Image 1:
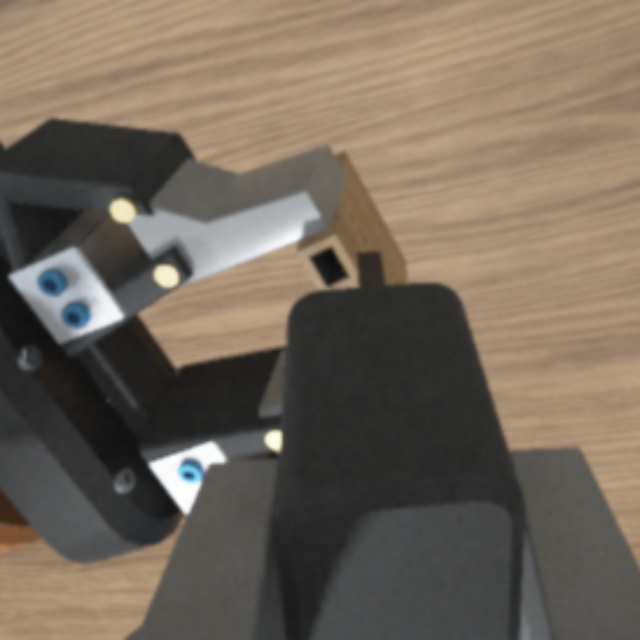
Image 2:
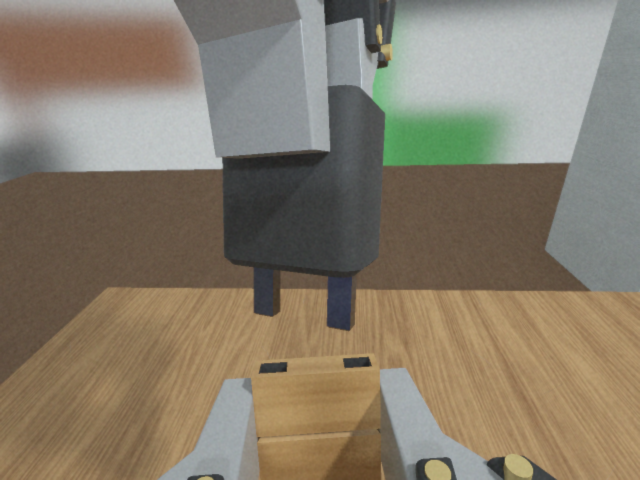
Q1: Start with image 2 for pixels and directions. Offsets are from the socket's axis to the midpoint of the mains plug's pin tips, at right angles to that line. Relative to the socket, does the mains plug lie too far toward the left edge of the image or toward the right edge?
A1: It lies too far toward the left edge.

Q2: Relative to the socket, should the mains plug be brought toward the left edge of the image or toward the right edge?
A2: It should be brought toward the right edge.

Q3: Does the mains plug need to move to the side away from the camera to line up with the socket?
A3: No

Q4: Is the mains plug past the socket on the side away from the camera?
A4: Yes

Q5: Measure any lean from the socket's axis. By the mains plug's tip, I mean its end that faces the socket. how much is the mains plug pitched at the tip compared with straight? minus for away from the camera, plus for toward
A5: +2.4°

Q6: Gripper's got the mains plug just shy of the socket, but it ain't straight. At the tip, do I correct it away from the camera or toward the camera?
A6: Away

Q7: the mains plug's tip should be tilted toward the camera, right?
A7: no

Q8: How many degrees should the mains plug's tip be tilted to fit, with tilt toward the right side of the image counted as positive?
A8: 4.0°

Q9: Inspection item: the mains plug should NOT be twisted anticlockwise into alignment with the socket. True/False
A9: False

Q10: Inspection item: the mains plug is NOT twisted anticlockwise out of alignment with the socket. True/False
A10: True
